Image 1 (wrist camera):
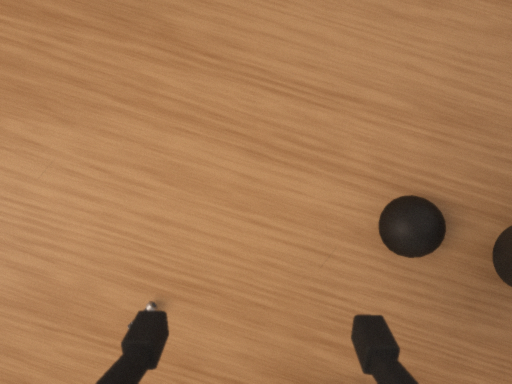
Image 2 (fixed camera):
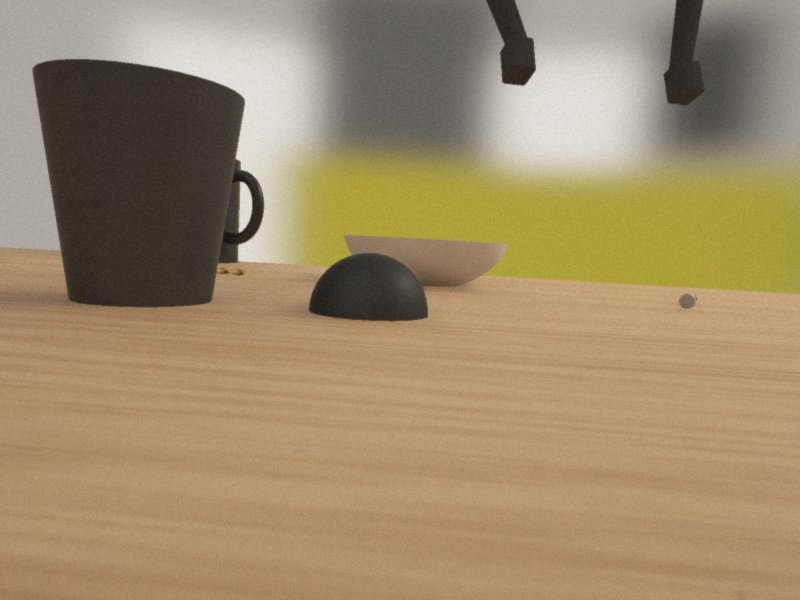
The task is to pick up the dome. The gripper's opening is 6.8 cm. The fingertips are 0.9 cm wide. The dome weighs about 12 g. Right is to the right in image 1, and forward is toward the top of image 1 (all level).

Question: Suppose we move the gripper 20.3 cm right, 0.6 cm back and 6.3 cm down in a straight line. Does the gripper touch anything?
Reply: Yes.
